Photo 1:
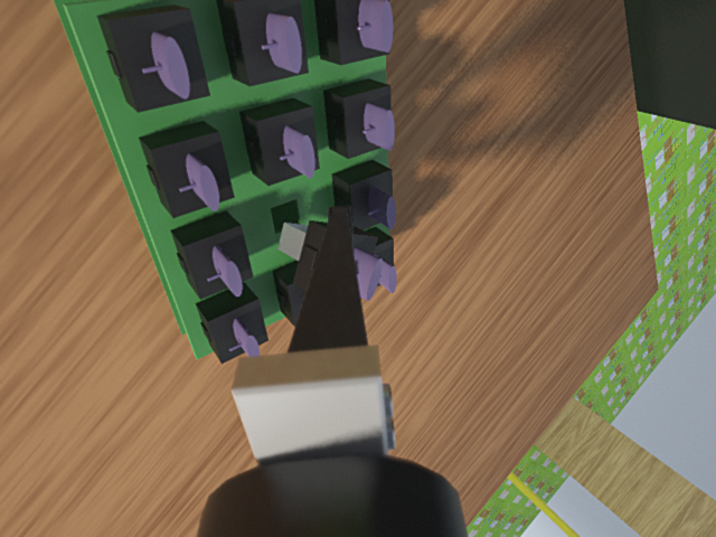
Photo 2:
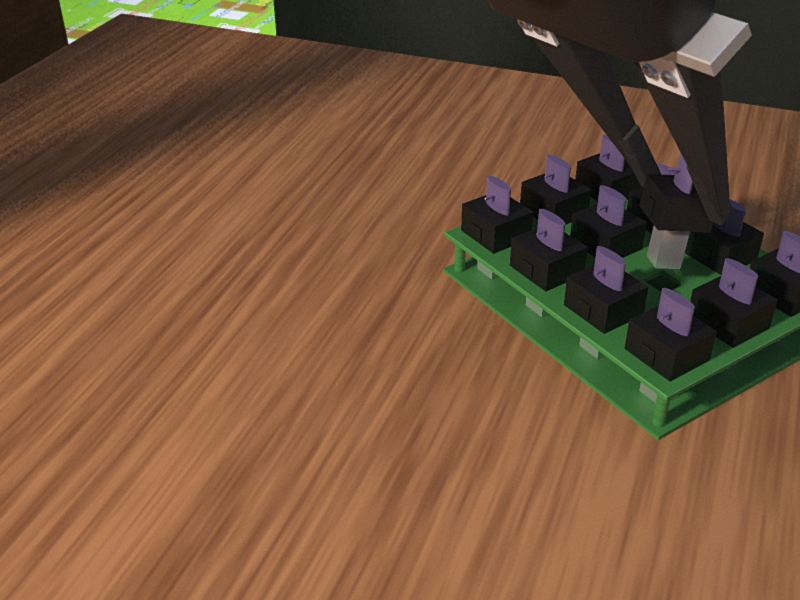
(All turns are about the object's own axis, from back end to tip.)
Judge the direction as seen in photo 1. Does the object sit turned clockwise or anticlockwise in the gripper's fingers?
Clockwise

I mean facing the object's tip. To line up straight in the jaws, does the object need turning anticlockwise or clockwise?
Clockwise

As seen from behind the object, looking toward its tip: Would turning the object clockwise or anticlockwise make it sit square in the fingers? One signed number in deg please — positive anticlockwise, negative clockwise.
+29

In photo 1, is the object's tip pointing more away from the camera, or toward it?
Away

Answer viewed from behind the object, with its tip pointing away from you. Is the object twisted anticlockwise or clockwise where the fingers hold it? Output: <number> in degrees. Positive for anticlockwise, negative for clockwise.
-29
